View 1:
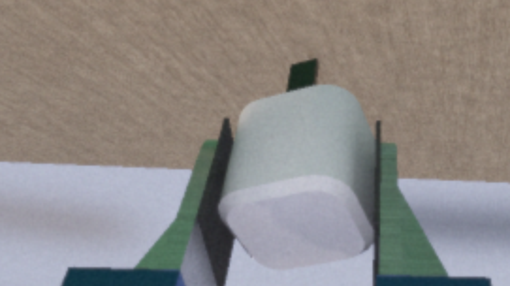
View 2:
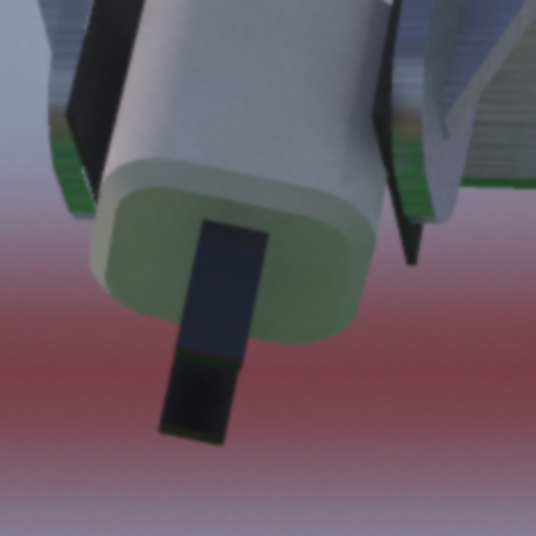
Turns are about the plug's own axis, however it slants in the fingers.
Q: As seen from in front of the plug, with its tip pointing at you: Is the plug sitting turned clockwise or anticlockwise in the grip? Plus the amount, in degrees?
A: clockwise, 18°
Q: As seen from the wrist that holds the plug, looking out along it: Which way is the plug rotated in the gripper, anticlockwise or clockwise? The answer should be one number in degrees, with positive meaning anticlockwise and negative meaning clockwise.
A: 18
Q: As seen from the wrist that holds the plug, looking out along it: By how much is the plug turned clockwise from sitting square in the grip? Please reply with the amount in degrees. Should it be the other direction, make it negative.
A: -18
